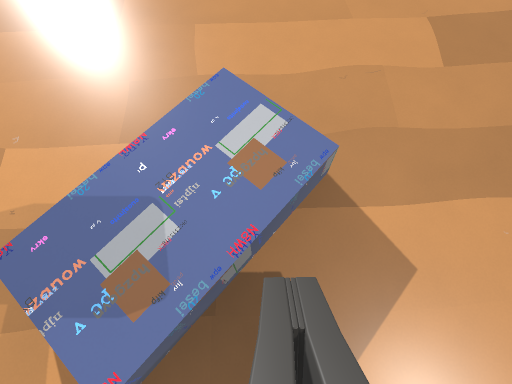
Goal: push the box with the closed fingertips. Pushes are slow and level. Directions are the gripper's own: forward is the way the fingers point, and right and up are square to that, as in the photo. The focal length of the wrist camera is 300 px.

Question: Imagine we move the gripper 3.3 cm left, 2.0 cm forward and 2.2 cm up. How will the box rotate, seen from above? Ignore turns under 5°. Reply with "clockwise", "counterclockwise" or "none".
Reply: none

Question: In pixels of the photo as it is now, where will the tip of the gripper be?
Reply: (197, 223)
